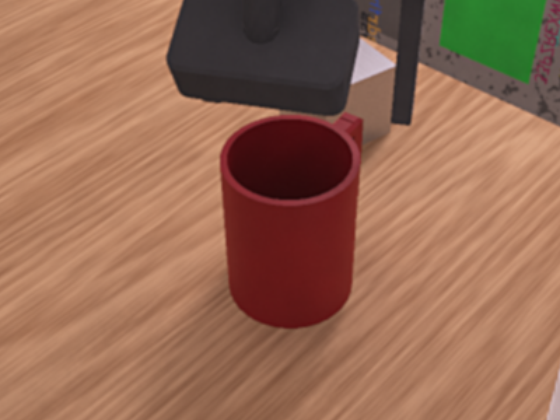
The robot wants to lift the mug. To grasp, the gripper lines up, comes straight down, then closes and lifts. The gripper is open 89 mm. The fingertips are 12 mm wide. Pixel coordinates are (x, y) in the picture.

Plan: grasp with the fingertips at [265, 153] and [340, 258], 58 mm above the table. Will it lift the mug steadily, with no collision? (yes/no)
yes
